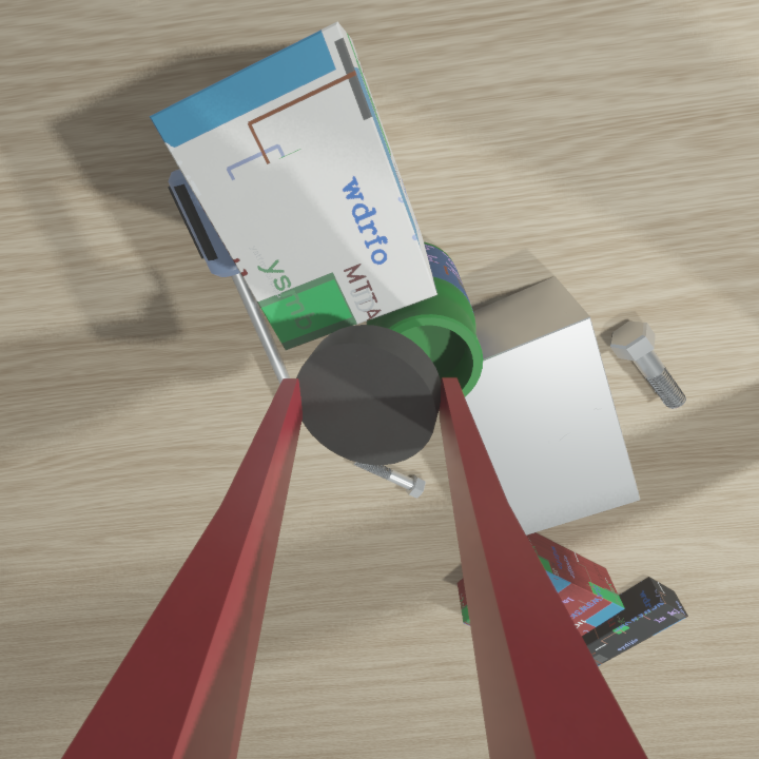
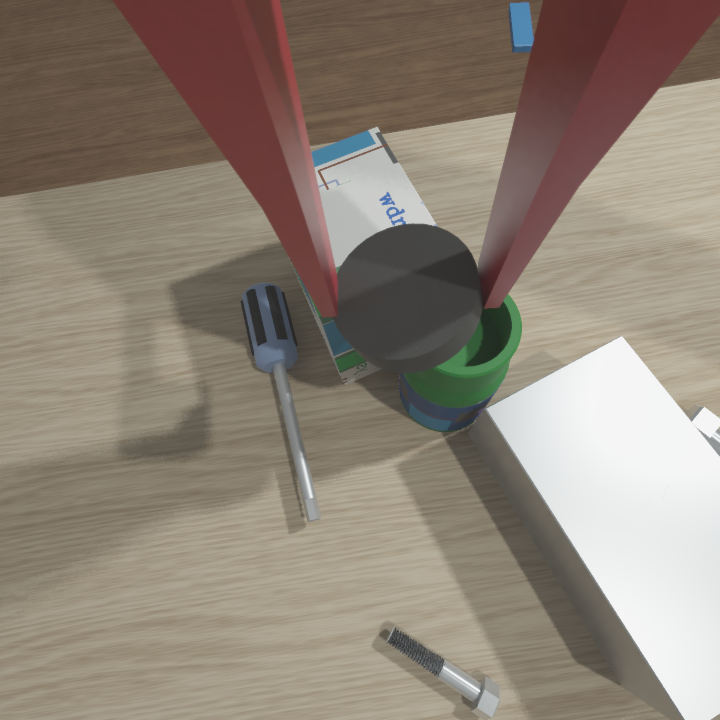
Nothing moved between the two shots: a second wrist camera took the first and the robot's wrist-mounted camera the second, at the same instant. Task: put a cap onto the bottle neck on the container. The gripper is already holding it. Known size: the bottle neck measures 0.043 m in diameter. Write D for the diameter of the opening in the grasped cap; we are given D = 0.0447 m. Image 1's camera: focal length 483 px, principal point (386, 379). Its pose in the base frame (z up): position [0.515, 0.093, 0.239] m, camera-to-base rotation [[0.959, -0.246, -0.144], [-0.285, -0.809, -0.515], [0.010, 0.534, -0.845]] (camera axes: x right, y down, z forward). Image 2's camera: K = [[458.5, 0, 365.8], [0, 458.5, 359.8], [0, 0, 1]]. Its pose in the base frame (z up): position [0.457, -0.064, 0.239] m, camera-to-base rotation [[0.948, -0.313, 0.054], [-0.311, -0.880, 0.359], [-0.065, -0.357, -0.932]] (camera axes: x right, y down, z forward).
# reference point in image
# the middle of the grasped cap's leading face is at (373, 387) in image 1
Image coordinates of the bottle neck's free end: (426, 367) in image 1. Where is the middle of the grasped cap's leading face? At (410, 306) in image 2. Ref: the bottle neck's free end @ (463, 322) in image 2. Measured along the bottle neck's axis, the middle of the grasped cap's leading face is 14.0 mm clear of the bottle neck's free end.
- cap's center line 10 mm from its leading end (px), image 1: (365, 402)
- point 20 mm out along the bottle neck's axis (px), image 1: (431, 397)
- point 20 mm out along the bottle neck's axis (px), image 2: (471, 295)
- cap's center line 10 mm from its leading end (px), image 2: (403, 293)
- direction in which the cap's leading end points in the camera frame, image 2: [0.31, 0.33, 0.89]
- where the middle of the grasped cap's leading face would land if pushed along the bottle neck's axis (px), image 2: (409, 324)
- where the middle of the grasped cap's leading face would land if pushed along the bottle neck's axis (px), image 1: (374, 366)

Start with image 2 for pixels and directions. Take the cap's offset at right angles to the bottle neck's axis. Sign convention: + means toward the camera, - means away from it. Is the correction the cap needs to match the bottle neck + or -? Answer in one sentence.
The correction is -.

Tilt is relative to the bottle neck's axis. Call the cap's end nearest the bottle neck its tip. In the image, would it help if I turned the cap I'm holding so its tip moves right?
No

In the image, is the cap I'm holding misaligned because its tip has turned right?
Yes

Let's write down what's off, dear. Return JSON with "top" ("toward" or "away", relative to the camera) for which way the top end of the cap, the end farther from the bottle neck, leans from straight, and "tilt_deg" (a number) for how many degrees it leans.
{"top": "toward", "tilt_deg": 4}

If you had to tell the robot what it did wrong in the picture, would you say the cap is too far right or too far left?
I'd say it's too far left.
